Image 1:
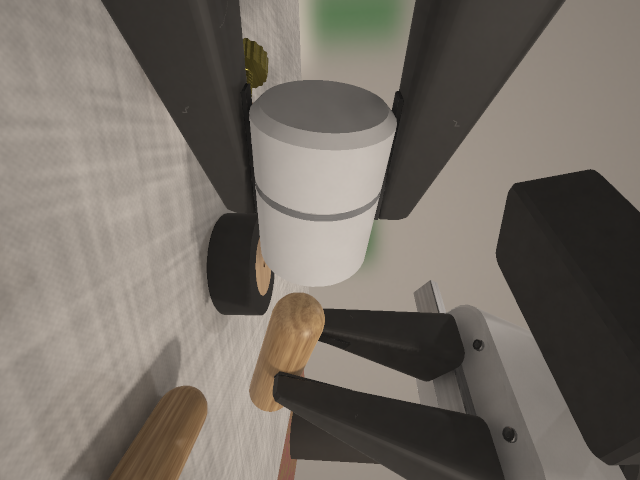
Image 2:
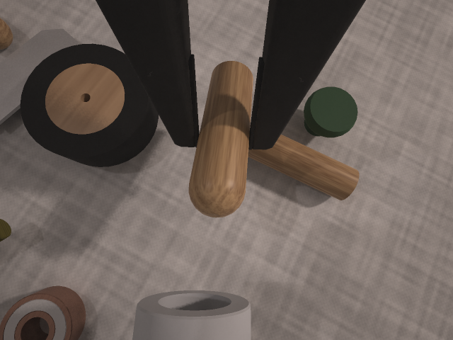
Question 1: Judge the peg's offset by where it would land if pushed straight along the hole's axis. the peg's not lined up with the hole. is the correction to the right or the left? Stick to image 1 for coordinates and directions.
to the right

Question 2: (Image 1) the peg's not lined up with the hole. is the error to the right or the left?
to the left

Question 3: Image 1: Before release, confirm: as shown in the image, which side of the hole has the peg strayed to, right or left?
Left

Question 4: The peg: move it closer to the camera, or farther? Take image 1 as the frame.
Farther

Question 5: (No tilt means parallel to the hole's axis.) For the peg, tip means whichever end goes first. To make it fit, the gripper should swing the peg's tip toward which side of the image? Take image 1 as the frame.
Left

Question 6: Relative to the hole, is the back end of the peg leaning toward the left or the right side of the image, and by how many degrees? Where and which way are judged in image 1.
Toward the left side, 12 degrees

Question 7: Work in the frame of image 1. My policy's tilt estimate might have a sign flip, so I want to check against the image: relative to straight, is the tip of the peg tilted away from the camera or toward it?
The tip is tilted away from the camera.
